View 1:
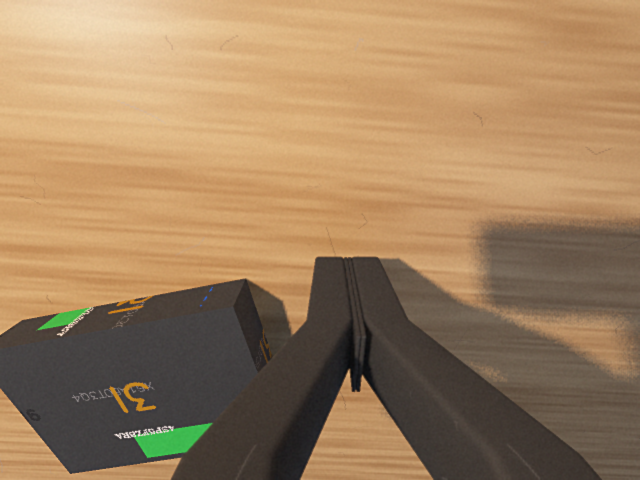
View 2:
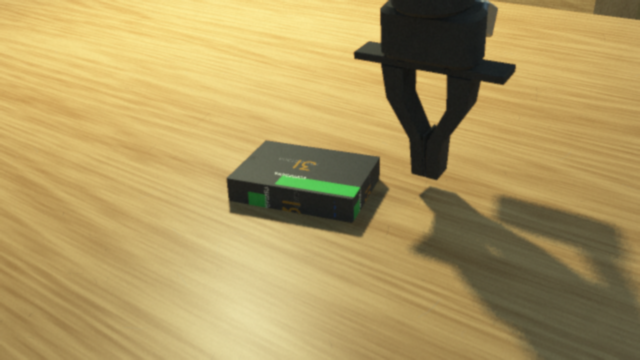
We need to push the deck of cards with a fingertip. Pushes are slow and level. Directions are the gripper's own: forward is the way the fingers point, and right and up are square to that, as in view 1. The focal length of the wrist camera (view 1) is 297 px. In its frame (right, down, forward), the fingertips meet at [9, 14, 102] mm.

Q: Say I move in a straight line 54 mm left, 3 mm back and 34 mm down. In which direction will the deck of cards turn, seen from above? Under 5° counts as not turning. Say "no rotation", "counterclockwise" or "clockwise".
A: no rotation
